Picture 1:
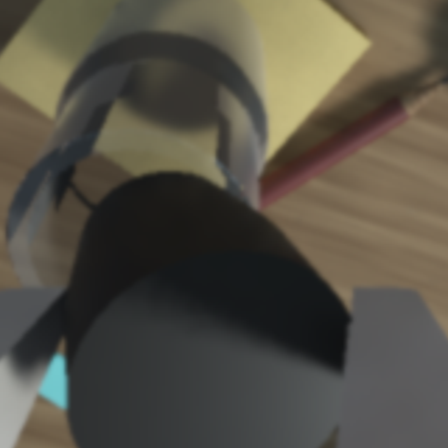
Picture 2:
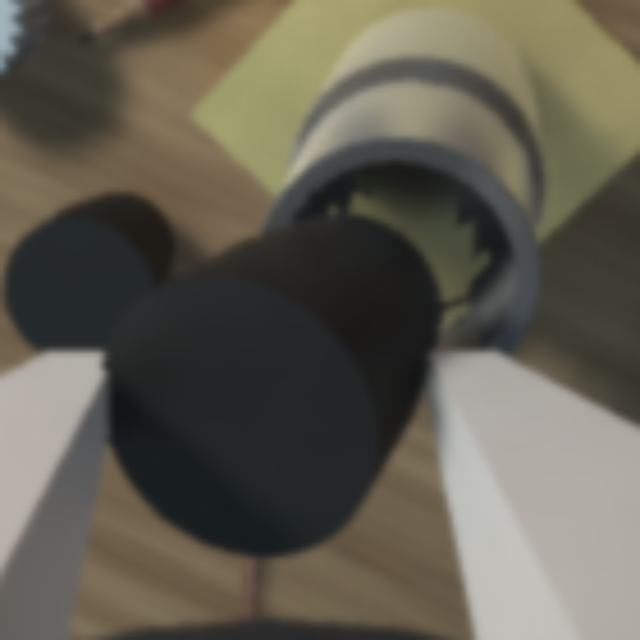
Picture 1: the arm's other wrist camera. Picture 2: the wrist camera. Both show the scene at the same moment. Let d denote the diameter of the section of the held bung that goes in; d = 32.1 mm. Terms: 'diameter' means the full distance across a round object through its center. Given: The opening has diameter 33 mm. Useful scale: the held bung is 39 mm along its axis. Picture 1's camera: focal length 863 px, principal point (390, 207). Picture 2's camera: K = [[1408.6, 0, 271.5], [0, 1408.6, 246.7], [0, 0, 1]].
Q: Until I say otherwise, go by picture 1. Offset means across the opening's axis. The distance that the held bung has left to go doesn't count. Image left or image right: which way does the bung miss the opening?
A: Image right
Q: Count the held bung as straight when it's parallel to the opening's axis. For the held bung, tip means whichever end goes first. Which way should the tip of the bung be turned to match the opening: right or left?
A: Right
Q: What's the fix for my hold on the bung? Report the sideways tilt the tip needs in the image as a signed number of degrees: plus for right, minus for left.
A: 13°
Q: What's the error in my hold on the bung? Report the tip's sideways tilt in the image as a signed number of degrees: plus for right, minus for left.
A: -13°
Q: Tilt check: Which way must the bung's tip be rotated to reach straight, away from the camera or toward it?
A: The tip must be rotated 6° toward the camera.
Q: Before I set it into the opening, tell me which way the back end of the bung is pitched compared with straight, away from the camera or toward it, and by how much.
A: Toward the camera by 6°
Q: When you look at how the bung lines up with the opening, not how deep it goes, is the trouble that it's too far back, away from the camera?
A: No
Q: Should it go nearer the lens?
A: No
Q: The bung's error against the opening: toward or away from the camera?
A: Toward
